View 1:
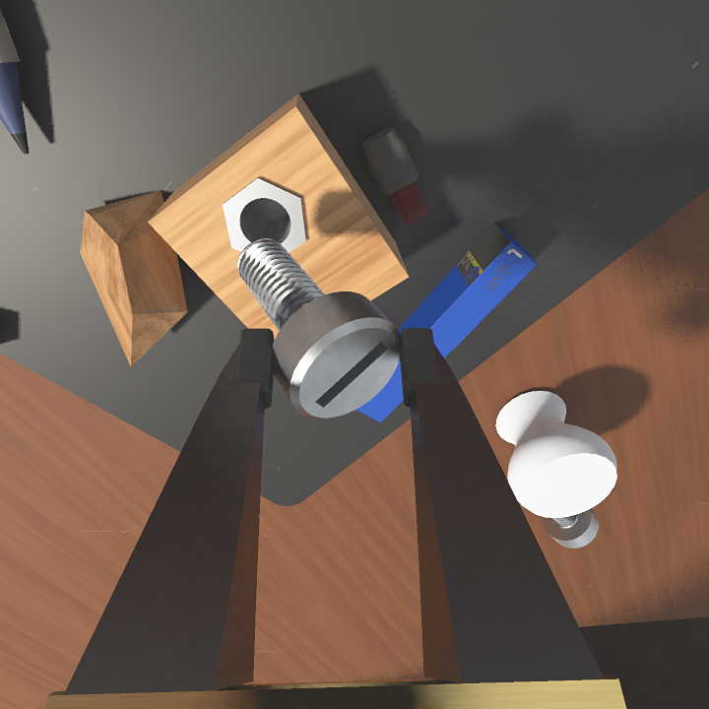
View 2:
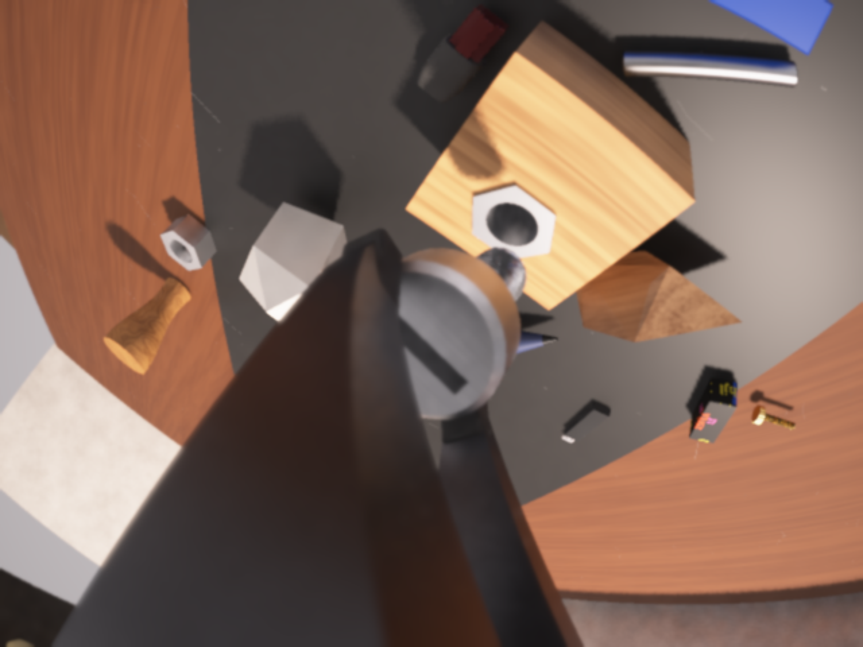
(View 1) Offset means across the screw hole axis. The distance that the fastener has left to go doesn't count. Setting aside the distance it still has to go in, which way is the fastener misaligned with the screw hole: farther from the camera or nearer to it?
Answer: Farther
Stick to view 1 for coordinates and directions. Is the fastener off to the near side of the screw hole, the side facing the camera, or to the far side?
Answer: far
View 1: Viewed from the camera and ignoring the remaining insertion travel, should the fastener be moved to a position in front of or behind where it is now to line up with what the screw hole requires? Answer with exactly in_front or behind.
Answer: in_front
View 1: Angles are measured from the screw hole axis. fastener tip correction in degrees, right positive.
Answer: 29
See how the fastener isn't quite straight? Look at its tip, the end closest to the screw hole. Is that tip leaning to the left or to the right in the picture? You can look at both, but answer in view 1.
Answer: Left
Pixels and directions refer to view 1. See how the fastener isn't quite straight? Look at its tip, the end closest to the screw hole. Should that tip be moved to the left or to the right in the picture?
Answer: Right
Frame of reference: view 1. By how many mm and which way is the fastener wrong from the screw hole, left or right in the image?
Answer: 1 mm right
